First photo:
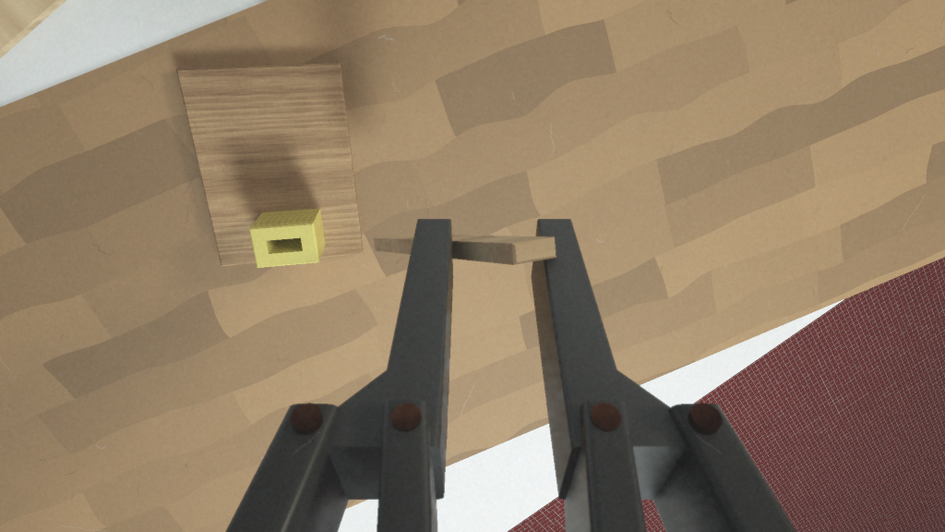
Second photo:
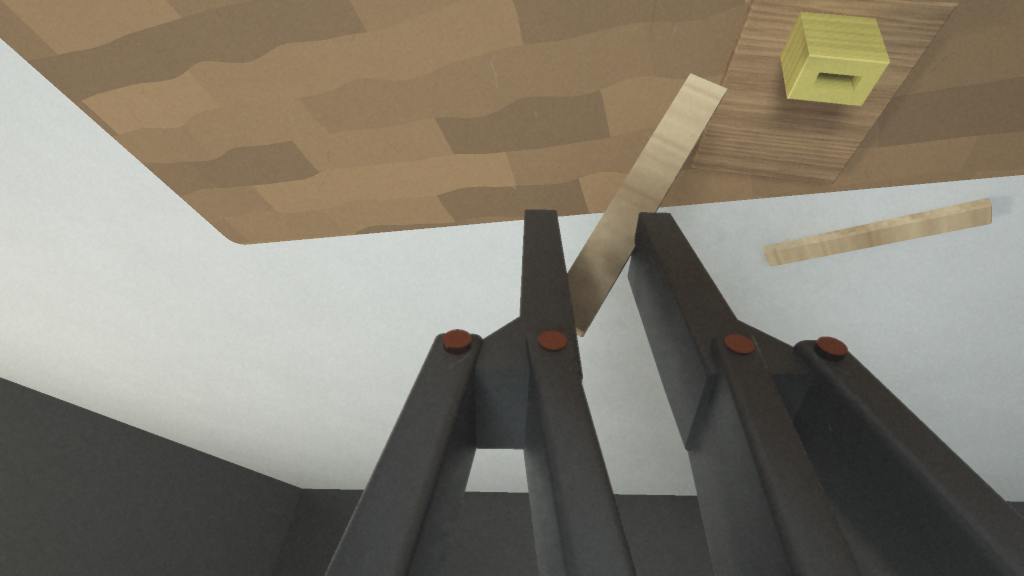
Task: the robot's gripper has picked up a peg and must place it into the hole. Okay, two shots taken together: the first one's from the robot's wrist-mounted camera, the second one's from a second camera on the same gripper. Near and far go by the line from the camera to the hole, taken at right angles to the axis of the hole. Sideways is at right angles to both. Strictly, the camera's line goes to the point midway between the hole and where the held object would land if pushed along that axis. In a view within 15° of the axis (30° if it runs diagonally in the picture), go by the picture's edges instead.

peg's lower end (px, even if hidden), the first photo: (389, 242)
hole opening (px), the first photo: (284, 245)
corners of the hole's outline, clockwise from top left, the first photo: (266, 240), (300, 237), (302, 251), (268, 254)
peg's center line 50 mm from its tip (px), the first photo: (462, 246)
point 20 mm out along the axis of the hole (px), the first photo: (272, 266)
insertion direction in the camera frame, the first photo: [-0.16, -0.35, 0.92]
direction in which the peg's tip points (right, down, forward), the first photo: [-0.51, -0.06, 0.86]
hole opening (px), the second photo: (836, 81)
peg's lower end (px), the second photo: (707, 85)
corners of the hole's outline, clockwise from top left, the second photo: (819, 72), (862, 76), (853, 91), (811, 87)
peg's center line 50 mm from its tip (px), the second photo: (622, 226)
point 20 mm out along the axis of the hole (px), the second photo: (848, 130)
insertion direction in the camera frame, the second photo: [0.17, -0.83, 0.54]
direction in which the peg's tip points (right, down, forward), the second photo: [0.52, -0.81, 0.25]
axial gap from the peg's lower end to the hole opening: 6.8 mm
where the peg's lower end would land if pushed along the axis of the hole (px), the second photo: (706, 70)
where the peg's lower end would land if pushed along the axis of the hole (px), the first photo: (388, 236)
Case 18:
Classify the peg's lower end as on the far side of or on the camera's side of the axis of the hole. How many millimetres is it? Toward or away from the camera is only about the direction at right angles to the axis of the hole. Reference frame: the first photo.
camera's side, 13.2 mm
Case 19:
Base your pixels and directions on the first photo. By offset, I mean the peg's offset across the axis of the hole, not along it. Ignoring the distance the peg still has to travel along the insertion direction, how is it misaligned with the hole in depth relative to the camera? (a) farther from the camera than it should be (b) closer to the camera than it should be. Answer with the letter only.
b
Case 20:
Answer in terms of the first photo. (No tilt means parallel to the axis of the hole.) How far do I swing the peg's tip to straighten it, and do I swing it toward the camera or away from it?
22°, toward the camera
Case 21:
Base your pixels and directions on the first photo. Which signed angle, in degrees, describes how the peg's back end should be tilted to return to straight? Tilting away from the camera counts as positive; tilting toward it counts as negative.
+22°
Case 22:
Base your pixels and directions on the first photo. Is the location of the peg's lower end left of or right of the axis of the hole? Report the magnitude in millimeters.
right, 32.8 mm
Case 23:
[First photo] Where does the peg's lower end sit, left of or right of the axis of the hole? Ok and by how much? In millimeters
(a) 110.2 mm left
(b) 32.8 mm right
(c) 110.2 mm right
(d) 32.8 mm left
b
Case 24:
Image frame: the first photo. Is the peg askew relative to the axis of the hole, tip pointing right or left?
left
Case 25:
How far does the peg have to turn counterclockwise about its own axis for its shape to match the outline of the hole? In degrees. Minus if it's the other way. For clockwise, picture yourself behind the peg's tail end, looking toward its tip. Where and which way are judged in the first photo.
2
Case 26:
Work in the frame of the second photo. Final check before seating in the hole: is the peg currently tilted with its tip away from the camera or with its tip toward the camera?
It is tilted with its tip 2° toward the camera.
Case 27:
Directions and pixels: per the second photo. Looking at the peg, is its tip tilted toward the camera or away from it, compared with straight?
toward
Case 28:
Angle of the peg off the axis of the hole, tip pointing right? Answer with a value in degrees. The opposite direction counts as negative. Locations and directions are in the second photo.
26
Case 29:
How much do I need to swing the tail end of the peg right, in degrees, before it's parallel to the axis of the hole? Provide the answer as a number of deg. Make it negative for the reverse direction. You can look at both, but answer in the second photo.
26
